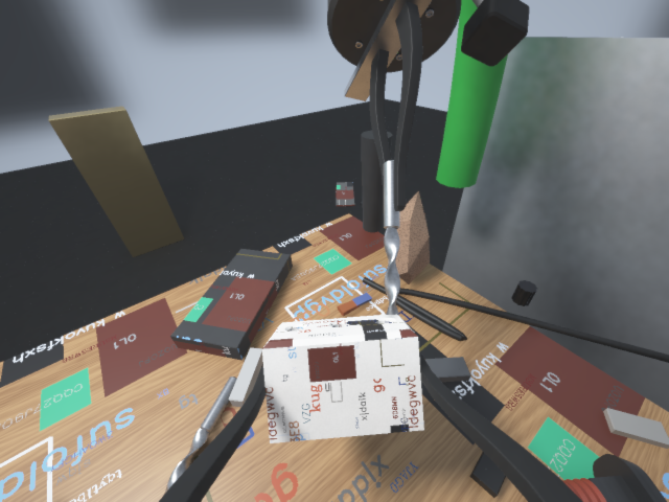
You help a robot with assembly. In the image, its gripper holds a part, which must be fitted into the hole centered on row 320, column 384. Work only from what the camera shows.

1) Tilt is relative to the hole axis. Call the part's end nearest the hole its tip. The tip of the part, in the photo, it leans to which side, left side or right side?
left
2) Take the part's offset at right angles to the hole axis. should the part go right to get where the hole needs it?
no
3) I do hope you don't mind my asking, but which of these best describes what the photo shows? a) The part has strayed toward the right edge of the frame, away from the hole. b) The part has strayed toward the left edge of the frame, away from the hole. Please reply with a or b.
a
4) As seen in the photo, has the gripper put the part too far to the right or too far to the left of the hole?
It has put it too far to the right.
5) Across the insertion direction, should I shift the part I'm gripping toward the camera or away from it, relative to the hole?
I should shift it toward the camera.
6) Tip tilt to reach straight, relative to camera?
8° away from the camera.
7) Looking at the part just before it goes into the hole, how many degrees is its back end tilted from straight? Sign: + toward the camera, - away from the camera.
-8°
